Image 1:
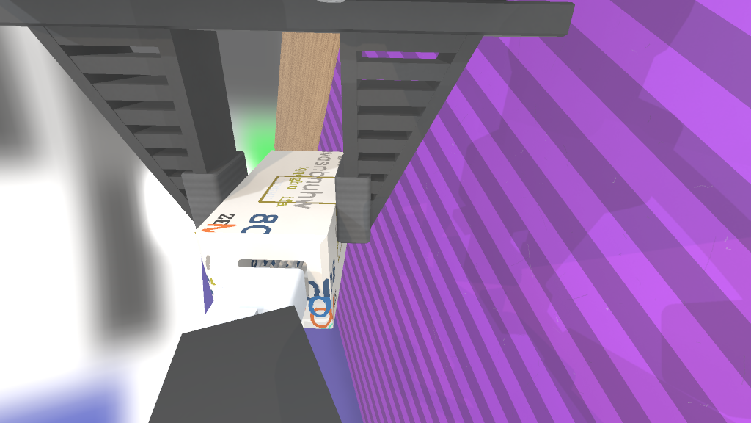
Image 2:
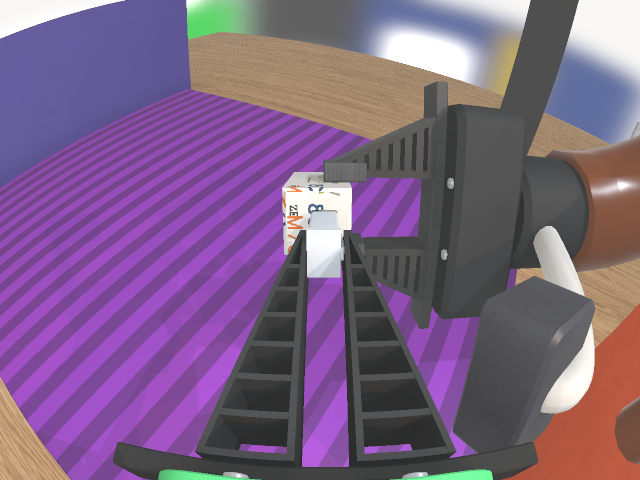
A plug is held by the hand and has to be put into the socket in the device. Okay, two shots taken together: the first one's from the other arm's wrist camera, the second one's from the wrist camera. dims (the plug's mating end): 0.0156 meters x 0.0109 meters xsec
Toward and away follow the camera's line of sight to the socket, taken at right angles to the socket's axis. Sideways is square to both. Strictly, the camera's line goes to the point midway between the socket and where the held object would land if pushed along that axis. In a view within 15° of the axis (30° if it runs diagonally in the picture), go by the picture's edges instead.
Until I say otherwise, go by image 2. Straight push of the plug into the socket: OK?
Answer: Yes. It's lined up and straight, so push it straight in.
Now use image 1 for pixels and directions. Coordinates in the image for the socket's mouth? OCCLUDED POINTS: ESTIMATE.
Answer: (274, 279)
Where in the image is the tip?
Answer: (271, 286)
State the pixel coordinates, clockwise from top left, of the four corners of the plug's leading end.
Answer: (233, 266), (303, 267), (307, 304), (241, 302)
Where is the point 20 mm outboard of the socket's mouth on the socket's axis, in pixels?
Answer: (243, 351)
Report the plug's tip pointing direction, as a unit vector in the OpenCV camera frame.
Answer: [0.02, -0.48, 0.88]
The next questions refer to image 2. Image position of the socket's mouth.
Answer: (324, 228)
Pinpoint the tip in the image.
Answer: (324, 229)
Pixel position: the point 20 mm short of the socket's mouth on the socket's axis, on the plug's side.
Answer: (323, 242)
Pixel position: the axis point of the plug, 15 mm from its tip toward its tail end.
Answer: (324, 240)
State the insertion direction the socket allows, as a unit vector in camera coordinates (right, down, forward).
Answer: [0.00, -0.29, 0.96]
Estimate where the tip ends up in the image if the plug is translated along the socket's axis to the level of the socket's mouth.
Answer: (324, 228)
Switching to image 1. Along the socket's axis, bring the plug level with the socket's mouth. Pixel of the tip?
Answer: (274, 278)
